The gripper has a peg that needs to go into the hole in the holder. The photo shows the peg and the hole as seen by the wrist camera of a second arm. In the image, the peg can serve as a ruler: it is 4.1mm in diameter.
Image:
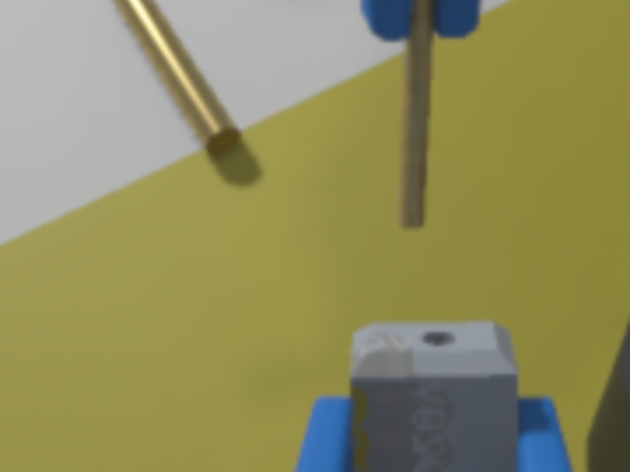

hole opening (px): x=438, y=338
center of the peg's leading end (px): x=410, y=223
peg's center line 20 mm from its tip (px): x=416, y=97
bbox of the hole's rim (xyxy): [421, 331, 456, 345]
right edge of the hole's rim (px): x=456, y=338
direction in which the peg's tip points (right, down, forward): [-0.05, 0.97, 0.25]
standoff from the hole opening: 10 mm
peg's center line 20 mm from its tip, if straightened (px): x=408, y=91
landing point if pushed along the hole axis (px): x=411, y=283
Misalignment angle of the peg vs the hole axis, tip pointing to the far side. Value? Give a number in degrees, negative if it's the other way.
8.0
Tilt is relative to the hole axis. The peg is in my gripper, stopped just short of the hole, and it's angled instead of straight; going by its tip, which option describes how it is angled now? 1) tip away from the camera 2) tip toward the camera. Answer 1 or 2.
1
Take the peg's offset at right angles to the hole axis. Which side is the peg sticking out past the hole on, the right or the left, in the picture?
left
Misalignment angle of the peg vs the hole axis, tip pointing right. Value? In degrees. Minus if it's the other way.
-3.0
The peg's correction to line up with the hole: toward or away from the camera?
Toward
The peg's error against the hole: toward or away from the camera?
Away
